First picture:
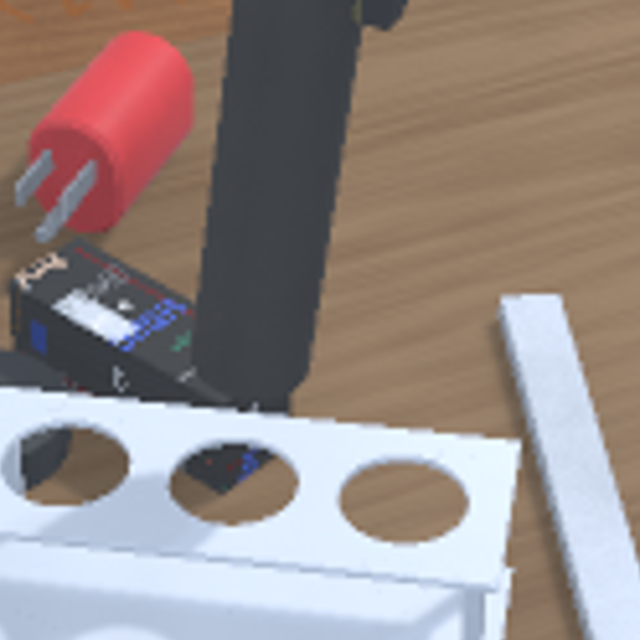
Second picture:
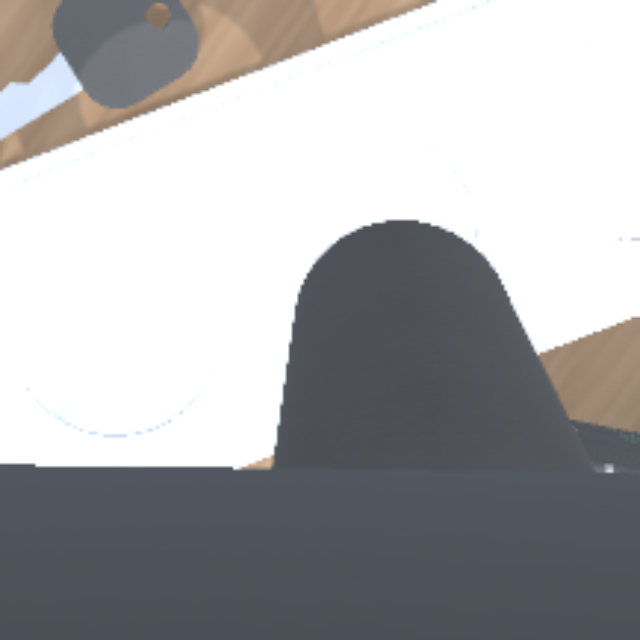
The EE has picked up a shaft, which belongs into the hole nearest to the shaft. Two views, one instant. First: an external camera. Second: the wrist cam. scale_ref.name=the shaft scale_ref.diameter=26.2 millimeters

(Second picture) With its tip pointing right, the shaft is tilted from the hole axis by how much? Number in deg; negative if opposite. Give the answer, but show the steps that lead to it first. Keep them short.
Tip at (402, 327)
50 mm back along its center line: (420, 439)
If it were straight, that would be at (482, 429)
The difference has a component of 61.3 px left
At about 10.89 px/mm, that's 61.3 / 10.89 = 5.6 mm
Its rear end leans asin(5.6 / 50) = 6° that way, so its tip points right
Answer: 6
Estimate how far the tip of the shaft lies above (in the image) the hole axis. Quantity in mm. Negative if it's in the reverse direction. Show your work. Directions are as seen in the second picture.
Tip at (402, 327), hole at (371, 235)
Gap along the axis ≈ 29.9 mm
Pushed straight in, it lands at (370, 286)
Its miss has a component of 51.0 px toward the bottom of the picture
Scale that way ≈ 7.2 px/mm
Offset = 51.0 / 7.2 = 7.1 mm
Answer: -7.1
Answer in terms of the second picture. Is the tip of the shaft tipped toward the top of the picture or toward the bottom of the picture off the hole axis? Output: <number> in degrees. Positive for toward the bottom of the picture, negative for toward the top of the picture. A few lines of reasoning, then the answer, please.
Tip at (402, 327)
50 mm back along its center line: (420, 439)
If it were straight, that would be at (482, 429)
The difference has a component of 10.7 px toward the bottom of the picture
At about 10.75 px/mm, that's 10.7 / 10.75 = 1.0 mm
Its rear end leans asin(1.0 / 50) = 1° that way, so its tip points toward the top of the picture
Answer: -1
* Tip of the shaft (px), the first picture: (250, 359)
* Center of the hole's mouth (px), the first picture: (233, 480)
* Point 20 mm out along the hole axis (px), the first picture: (232, 412)
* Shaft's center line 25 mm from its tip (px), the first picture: (262, 271)
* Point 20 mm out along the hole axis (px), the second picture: (392, 256)
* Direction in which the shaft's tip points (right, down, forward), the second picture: [0.12, -0.05, 0.99]
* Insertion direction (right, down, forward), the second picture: [0.01, -0.03, 1.00]
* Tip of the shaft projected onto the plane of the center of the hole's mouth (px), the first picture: (250, 462)
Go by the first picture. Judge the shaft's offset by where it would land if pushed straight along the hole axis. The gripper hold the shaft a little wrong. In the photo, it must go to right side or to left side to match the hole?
Left side
